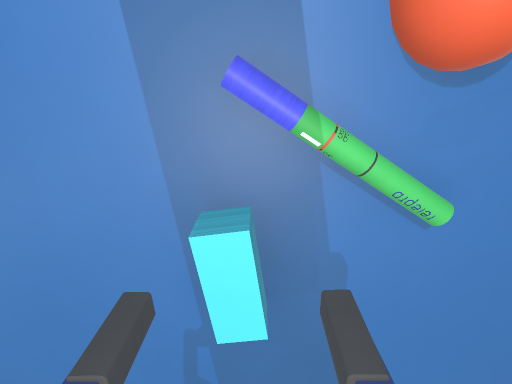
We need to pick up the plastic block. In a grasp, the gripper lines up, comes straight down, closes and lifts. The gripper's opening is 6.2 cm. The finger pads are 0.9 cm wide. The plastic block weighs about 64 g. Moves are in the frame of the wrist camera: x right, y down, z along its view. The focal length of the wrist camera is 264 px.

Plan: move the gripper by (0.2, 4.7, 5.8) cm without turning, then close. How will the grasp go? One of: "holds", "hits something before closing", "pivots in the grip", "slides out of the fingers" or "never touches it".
never touches it

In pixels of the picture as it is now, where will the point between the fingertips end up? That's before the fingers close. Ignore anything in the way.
(247, 340)

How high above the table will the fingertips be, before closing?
3.3 cm

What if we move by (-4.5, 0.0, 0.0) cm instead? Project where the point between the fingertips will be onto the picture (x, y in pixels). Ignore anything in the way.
(114, 302)

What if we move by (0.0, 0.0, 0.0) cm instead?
(237, 302)

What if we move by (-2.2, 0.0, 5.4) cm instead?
(205, 263)

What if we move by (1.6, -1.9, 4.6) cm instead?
(272, 232)

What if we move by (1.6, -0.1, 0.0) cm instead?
(279, 299)

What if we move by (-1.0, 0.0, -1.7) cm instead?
(198, 325)

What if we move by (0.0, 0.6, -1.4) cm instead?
(233, 340)

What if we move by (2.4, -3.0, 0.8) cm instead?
(298, 220)
